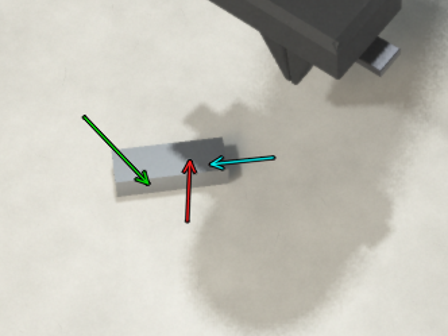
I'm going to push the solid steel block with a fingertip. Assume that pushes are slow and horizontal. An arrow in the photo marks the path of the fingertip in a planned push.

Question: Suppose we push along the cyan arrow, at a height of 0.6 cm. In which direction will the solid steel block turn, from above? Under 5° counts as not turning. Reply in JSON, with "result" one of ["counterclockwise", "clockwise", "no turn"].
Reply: {"result": "no turn"}
